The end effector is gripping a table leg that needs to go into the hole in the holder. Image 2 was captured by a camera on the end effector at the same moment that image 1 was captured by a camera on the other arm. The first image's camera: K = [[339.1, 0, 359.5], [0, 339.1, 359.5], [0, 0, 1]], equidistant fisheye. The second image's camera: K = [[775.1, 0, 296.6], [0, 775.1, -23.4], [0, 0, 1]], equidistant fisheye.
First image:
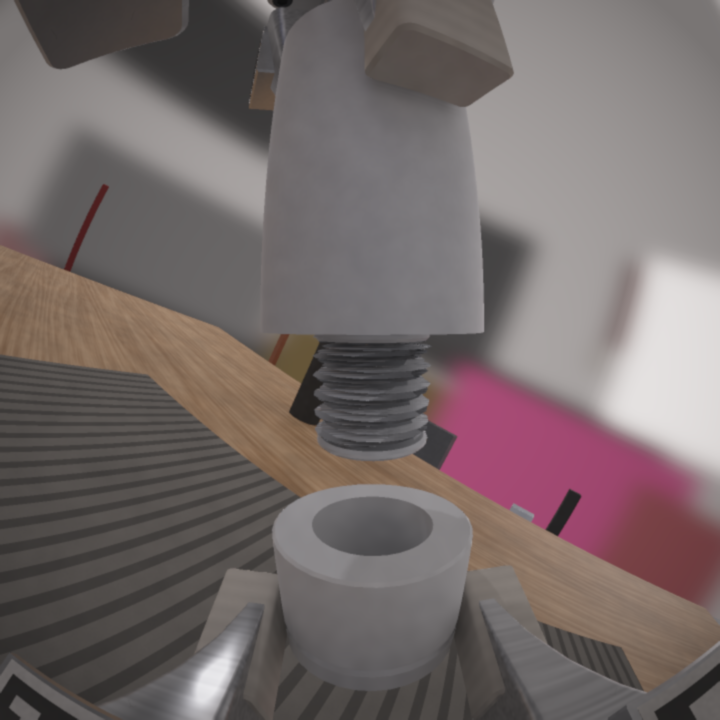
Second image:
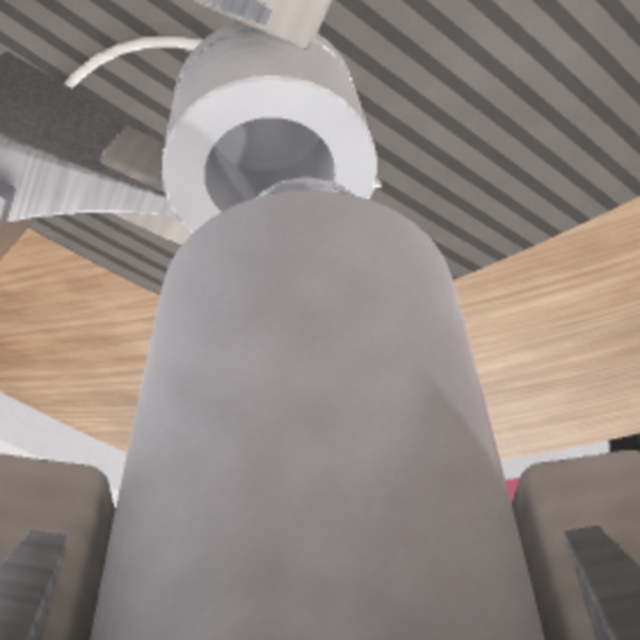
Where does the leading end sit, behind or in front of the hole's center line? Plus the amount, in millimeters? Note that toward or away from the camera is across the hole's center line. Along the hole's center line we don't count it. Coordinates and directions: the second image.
behind, 1.8 mm
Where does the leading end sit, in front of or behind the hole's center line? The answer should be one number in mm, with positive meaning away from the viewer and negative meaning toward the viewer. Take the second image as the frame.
1.8
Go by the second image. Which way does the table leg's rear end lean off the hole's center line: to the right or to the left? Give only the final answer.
left
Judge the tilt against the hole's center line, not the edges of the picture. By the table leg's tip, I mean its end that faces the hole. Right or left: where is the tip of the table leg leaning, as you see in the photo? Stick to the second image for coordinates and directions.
right
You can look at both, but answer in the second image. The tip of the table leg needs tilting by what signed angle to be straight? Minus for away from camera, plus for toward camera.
+2°
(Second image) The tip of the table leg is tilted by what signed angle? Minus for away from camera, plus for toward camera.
-2°
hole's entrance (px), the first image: (372, 521)
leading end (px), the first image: (371, 440)
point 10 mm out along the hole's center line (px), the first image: (373, 456)
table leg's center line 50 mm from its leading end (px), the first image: (369, 105)
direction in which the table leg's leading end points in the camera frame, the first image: [0.00, 0.99, 0.12]
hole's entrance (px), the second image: (270, 175)
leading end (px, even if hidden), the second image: (306, 232)
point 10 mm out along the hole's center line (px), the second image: (273, 218)
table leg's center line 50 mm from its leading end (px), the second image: (315, 617)
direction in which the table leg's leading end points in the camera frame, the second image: [0.00, -0.24, 0.97]
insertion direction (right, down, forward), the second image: [-0.07, -0.27, 0.96]
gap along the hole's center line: 11.0 mm
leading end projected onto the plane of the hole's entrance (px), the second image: (299, 184)
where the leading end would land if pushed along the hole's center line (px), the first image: (371, 508)
